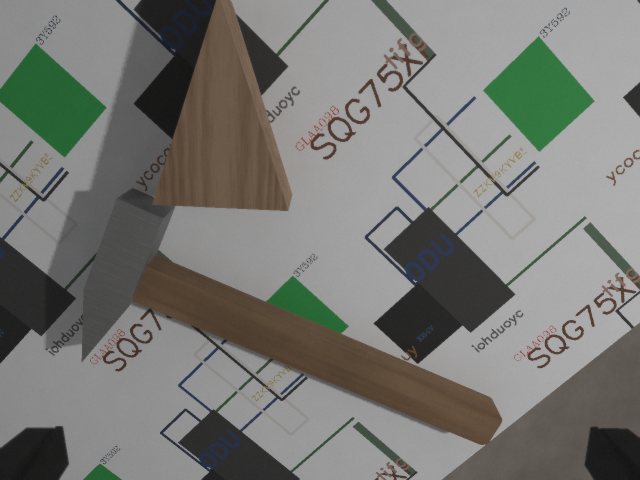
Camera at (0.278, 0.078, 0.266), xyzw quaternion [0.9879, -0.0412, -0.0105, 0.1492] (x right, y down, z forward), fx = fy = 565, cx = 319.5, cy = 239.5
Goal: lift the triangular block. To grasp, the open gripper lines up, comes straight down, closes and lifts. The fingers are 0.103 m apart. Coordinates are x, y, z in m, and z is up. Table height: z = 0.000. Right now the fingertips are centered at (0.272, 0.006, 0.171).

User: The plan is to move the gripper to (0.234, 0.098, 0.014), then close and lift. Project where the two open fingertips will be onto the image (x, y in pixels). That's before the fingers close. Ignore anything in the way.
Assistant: (94, 24) and (340, 23)

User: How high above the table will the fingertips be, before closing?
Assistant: 0.014 m

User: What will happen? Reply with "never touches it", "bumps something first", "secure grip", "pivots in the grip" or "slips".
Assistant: secure grip

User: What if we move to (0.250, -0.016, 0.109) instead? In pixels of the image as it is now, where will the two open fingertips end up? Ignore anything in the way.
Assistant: (99, 383) and (424, 383)
